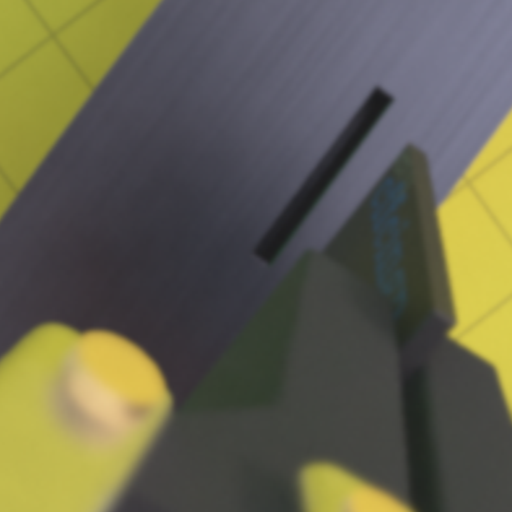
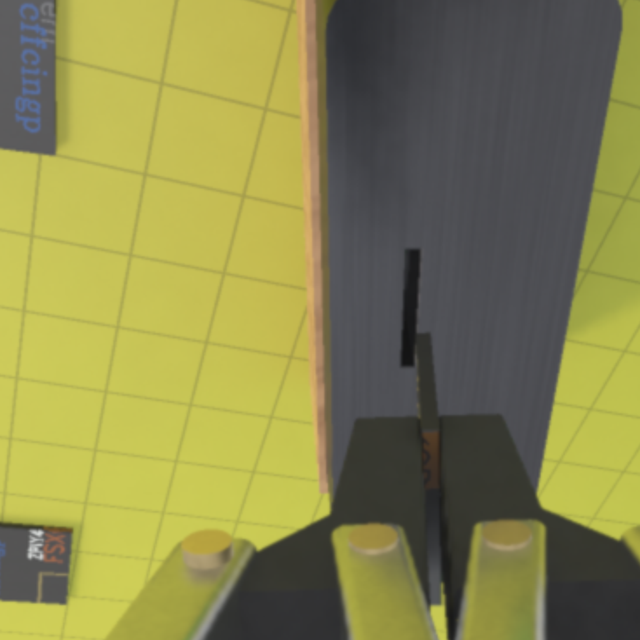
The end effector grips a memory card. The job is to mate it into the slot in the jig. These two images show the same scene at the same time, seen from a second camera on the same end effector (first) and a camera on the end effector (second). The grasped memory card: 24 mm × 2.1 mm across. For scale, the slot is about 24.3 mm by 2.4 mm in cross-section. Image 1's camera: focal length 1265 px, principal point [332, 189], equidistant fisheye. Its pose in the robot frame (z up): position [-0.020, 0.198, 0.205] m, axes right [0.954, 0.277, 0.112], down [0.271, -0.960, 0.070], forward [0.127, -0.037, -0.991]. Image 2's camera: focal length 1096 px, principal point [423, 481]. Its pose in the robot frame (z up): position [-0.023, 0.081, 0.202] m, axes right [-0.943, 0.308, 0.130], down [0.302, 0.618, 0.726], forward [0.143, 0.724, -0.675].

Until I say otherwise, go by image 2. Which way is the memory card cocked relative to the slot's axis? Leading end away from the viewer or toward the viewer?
Away
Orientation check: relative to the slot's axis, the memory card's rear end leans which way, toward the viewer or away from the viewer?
Toward
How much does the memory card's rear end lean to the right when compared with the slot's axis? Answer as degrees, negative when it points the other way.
-3
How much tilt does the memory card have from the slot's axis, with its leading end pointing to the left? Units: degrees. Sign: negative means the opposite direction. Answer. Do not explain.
-3
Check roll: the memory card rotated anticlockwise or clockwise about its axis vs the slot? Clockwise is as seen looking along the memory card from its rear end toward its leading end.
Anticlockwise
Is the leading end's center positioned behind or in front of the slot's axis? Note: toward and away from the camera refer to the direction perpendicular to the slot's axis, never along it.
In front
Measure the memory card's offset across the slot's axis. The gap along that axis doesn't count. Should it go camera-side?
No.
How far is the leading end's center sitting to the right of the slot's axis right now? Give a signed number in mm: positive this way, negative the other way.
-0.8
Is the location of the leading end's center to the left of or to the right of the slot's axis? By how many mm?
Left, 0.8 mm
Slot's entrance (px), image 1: [323, 176]
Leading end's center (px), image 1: [340, 243]
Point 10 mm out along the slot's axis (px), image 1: [332, 181]
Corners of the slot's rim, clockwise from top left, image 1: [377, 86], [393, 98], [268, 265], [252, 253]
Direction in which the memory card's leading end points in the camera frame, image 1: [0.00, -0.39, 0.92]
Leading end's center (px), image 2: [424, 411]
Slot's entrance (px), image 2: [410, 311]
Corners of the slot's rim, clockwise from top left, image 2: [406, 249], [421, 249], [414, 367], [400, 368]
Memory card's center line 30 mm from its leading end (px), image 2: [431, 514]
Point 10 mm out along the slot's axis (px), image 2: [418, 350]
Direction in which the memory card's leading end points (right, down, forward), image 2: [-0.03, -0.47, 0.88]
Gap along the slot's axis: 28.8 mm
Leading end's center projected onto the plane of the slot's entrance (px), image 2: [401, 289]
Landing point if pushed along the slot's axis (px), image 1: [311, 215]
